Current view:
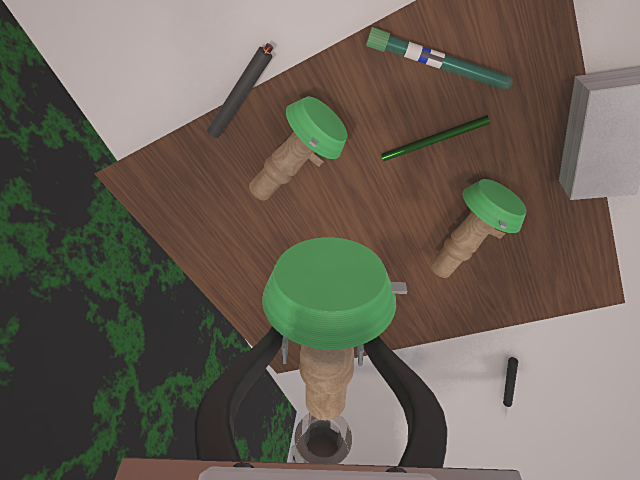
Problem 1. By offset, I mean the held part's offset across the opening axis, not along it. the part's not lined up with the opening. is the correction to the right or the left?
to the right
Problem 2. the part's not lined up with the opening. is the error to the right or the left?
to the left
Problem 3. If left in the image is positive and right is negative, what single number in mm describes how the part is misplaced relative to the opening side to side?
+0.8 mm
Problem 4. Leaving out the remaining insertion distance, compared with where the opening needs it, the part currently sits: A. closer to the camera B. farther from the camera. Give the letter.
B
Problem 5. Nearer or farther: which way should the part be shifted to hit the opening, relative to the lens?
Nearer
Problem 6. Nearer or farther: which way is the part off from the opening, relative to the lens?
Farther
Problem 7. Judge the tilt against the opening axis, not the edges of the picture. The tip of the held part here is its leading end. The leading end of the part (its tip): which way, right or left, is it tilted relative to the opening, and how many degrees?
Right, 2°
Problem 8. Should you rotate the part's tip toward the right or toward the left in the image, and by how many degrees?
Toward the left, 2°
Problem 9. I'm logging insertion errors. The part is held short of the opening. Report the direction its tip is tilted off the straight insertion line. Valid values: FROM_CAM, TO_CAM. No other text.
TO_CAM
